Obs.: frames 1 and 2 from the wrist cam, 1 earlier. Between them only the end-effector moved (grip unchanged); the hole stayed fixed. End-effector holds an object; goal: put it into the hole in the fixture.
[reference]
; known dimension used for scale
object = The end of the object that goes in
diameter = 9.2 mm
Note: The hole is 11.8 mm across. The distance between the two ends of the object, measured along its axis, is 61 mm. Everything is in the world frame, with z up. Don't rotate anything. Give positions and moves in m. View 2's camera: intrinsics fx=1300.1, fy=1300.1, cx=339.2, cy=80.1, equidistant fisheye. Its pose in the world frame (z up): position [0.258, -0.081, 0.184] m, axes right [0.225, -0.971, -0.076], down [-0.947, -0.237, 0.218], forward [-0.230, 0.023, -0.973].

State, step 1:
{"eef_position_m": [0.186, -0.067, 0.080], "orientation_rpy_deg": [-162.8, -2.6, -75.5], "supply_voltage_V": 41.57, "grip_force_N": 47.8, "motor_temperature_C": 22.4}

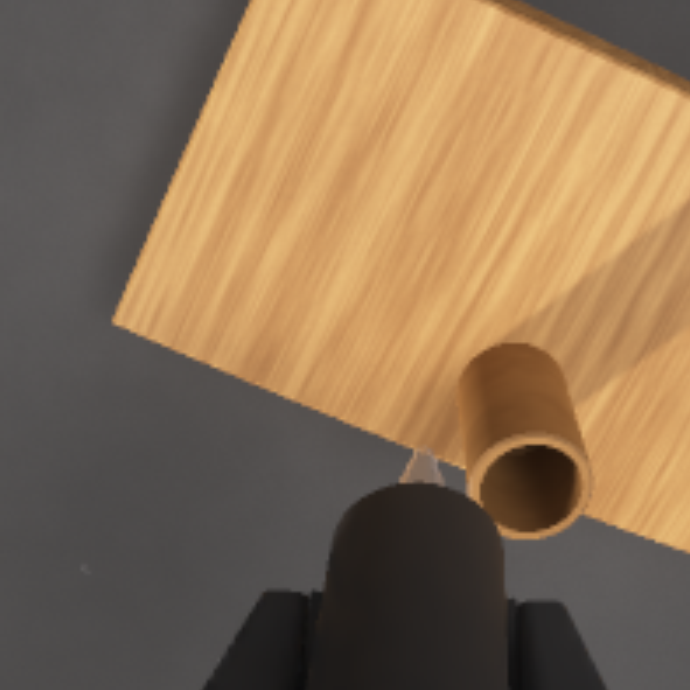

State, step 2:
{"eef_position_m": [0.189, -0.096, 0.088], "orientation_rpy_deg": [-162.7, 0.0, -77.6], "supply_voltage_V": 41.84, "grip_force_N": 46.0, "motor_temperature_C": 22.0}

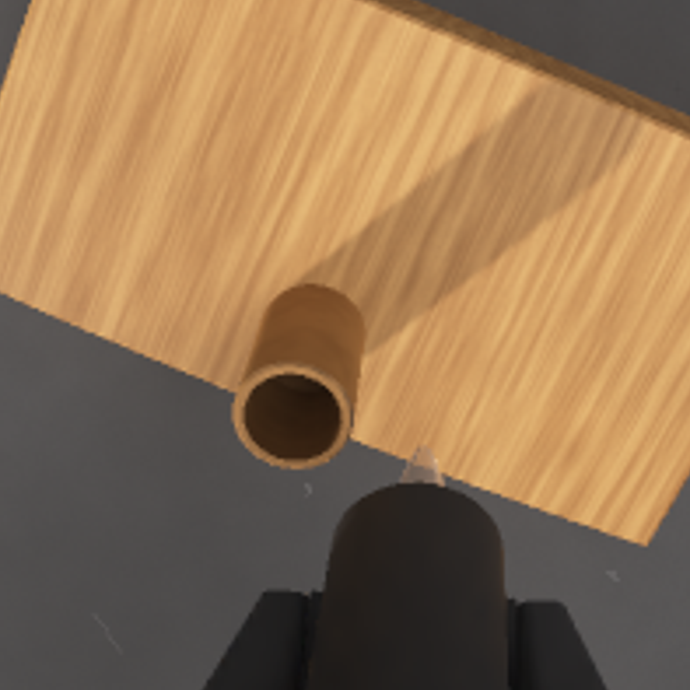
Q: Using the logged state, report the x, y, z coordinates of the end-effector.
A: [0.189, -0.096, 0.088]
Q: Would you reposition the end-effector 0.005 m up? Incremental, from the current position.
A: [0.000, 0.000, 0.005]
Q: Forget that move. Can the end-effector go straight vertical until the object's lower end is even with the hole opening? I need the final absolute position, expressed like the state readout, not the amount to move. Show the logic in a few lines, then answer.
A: Now at [0.189, -0.096, 0.088]
Move by [0.000, 0.000, -0.014]
x: 0.189 + 0.000 = 0.189
y: -0.096 + 0.000 = -0.096
z: 0.088 - 0.014 = 0.074
=> [0.189, -0.096, 0.074]
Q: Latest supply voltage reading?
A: 41.84 V
